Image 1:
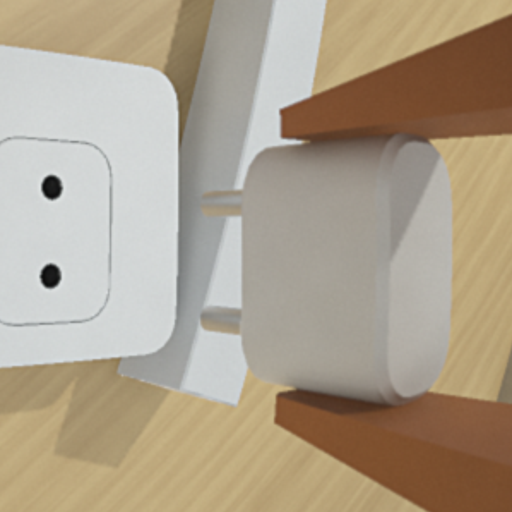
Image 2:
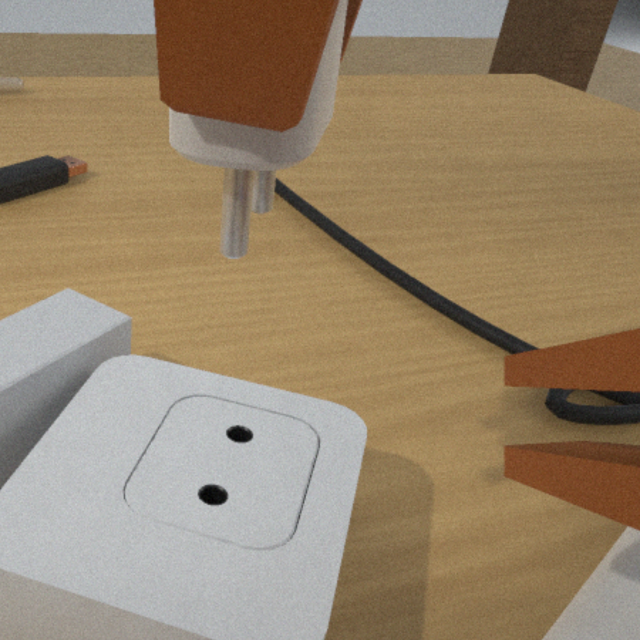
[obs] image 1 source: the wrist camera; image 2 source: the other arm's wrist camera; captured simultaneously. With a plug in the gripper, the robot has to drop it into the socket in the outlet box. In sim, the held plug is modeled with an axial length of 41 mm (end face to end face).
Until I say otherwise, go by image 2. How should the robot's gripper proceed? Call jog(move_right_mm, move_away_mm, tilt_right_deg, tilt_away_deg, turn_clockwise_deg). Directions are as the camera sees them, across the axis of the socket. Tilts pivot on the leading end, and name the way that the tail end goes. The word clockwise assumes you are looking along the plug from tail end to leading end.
jog(1.8, -4.8, 3, 0, 1)
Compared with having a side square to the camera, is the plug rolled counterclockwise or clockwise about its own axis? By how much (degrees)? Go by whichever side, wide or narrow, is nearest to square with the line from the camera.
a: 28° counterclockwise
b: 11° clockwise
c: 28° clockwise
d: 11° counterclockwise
b
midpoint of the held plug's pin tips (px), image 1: (207, 261)
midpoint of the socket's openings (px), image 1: (51, 231)
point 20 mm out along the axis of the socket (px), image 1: (106, 233)
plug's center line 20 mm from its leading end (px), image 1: (301, 265)
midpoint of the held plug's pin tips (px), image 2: (247, 230)
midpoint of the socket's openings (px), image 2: (227, 462)
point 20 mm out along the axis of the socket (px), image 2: (238, 377)
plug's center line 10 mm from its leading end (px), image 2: (252, 171)
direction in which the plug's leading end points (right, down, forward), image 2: [-0.02, 0.84, 0.55]
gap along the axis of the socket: 46 mm
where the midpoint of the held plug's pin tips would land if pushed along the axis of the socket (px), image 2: (220, 445)
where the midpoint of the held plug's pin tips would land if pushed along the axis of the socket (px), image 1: (61, 252)
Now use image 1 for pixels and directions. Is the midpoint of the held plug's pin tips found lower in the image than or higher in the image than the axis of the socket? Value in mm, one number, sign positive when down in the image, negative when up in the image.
4
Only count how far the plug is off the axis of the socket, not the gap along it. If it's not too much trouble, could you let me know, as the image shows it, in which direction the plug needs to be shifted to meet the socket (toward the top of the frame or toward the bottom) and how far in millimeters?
Toward the top of the frame, 4 mm
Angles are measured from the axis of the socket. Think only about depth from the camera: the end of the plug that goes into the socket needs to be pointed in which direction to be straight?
Away from the camera
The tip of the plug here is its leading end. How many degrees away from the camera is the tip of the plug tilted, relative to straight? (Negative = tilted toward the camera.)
-3°
